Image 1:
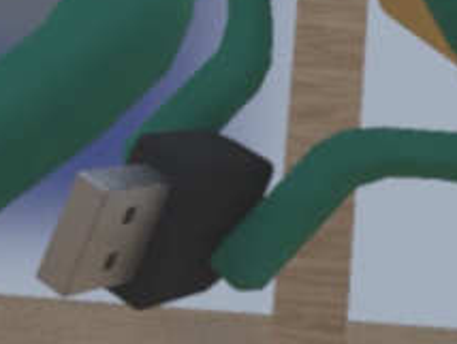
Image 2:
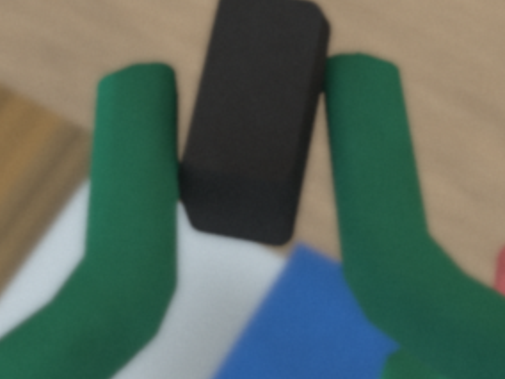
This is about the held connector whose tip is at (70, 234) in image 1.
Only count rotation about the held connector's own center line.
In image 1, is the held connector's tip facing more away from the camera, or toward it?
toward
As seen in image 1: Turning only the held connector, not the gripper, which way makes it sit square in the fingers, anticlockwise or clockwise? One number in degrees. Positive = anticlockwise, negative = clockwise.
-14
